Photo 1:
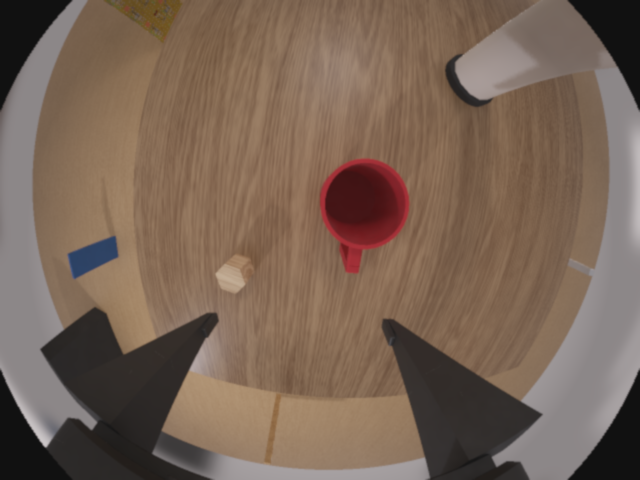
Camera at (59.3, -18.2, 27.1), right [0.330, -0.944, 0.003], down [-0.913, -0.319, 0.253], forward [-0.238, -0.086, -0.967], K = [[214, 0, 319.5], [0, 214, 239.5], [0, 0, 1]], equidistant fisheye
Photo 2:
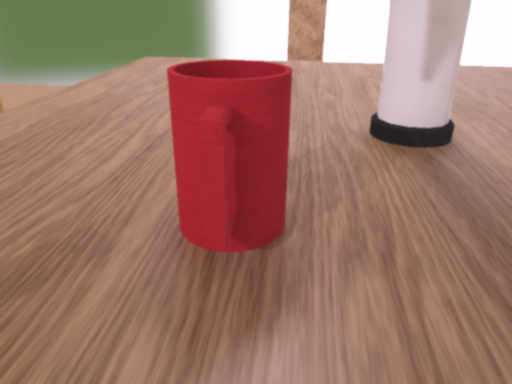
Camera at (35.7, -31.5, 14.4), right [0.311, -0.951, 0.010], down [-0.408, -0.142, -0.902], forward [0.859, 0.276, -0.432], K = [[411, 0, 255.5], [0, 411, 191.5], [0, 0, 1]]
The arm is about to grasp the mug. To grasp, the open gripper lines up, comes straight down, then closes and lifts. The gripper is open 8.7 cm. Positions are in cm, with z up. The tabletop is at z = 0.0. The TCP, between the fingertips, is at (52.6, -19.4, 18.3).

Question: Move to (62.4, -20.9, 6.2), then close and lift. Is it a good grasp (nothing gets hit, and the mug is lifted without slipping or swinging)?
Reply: No.
